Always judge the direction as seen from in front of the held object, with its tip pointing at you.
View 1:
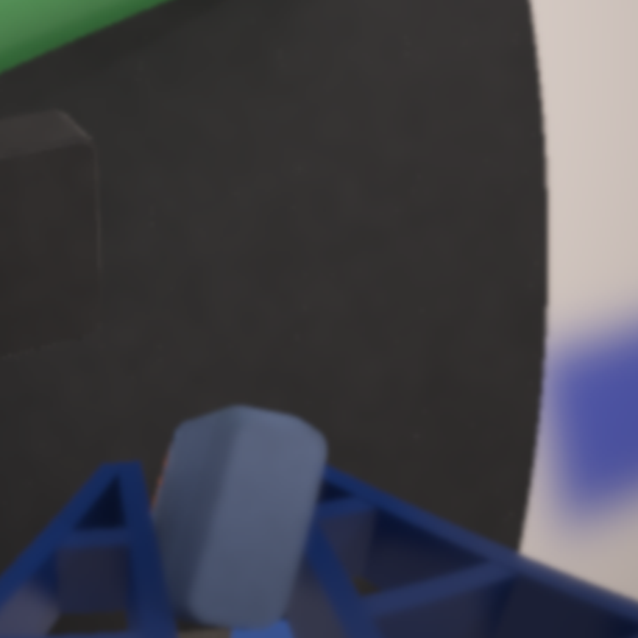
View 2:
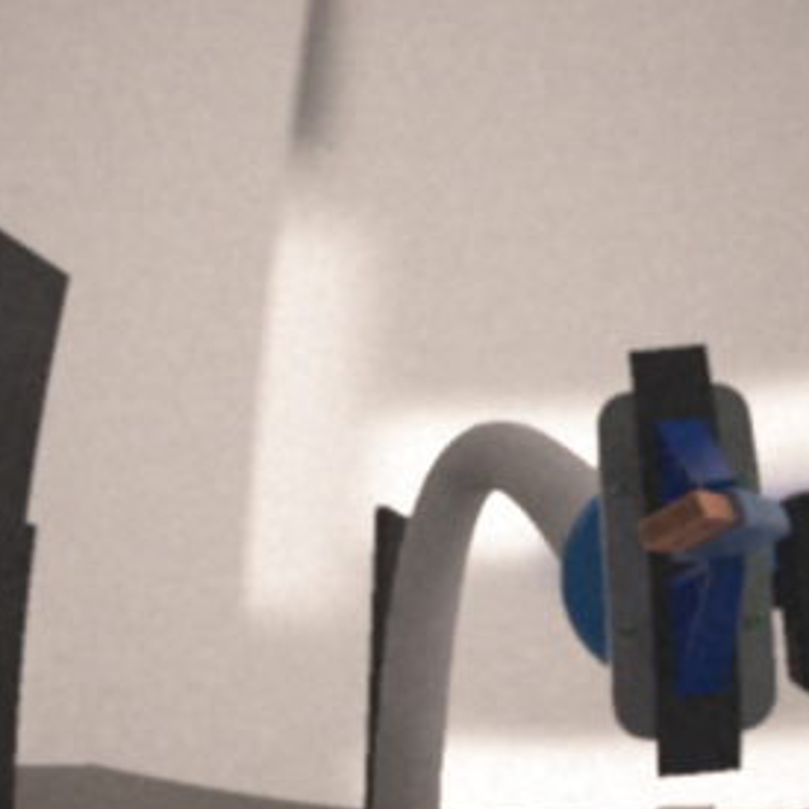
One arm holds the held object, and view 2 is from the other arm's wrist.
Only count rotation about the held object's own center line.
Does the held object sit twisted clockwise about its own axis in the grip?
No
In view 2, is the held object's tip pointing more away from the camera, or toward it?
Toward
